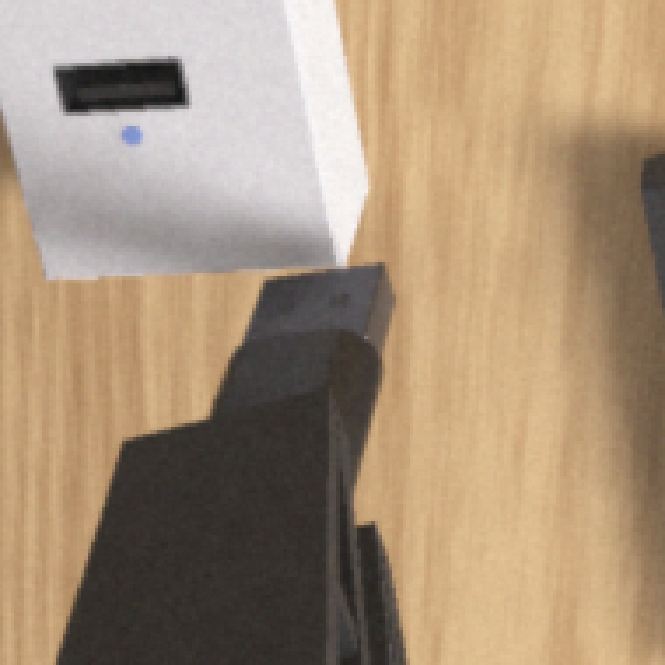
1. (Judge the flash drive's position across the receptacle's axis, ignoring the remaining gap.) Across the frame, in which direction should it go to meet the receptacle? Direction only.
left

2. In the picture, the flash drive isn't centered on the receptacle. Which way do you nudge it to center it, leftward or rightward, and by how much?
Leftward, 25 mm

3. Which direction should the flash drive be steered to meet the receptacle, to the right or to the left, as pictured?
It should be steered to the left.

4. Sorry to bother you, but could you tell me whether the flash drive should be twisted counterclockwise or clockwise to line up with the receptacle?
Clockwise

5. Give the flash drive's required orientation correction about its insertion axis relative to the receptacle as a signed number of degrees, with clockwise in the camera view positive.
6°

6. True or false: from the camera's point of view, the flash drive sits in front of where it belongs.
False

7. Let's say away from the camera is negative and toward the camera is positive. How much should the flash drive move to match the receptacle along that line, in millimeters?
+10 mm
